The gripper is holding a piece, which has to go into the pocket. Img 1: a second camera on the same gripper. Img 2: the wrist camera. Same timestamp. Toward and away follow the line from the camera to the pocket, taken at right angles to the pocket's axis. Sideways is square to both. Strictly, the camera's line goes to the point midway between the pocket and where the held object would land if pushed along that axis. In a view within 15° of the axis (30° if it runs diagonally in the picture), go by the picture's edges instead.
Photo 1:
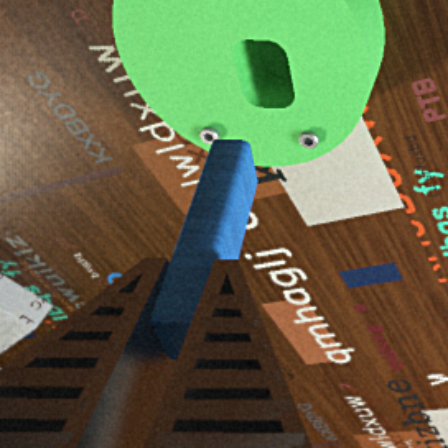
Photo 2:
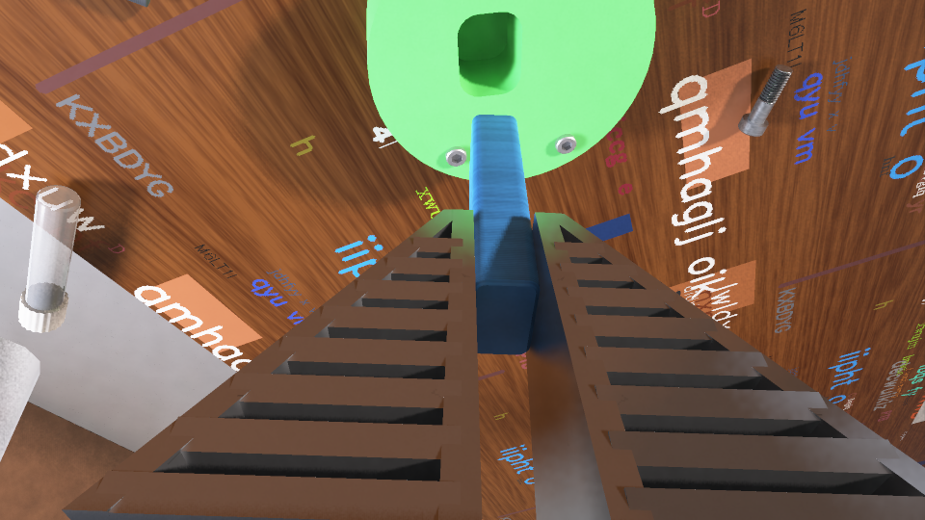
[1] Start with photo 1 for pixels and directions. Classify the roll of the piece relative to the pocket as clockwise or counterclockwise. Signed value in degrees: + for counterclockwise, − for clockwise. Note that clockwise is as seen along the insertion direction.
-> -5
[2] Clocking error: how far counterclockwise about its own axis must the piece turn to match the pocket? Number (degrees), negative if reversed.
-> 5
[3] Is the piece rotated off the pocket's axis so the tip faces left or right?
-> left
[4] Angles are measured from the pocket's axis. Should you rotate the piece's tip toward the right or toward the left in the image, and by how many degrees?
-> Toward the right, 10°
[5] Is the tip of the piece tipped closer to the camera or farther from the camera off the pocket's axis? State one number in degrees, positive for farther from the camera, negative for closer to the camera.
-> -1
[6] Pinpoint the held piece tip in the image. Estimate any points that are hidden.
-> [235, 161]
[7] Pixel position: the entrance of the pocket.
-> [264, 75]
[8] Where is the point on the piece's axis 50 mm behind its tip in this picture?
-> [183, 337]
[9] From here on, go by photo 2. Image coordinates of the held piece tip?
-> [492, 147]
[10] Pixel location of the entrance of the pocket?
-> [490, 56]
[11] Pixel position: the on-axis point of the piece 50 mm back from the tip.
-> [502, 316]
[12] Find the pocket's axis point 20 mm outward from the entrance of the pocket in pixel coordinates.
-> [503, 95]
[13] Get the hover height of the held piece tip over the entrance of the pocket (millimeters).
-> 42.4 mm
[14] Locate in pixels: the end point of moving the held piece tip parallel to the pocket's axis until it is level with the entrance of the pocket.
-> [466, 53]
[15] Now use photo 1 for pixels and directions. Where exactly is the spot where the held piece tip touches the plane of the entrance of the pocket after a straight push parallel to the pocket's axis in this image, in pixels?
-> [285, 80]
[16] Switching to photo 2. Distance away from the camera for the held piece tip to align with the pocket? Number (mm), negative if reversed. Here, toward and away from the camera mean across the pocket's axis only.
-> 3.1
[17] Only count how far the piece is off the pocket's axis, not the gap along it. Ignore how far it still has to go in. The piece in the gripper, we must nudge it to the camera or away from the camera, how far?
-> Away from the camera, 3.1 mm.
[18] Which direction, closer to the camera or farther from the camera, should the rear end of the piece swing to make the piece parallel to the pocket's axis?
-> farther
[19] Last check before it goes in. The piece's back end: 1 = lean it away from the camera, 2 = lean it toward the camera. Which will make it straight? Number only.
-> 1
